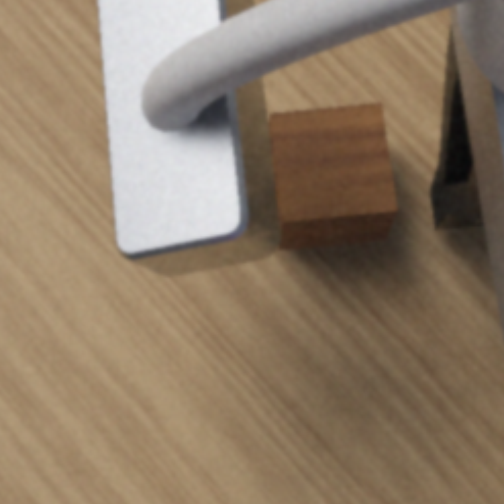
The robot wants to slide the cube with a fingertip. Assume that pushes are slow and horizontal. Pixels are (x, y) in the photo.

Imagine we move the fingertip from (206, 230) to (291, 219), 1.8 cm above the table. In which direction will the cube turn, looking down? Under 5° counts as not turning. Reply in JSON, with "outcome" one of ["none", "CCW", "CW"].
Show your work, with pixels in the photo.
In the photo, it goes mostly right.
The center of mass is at (329, 177).
The push's line passes below the center of mass.
Pushing right, below the center of mass, turns it counterclockwise.
Answer: {"outcome": "CCW"}
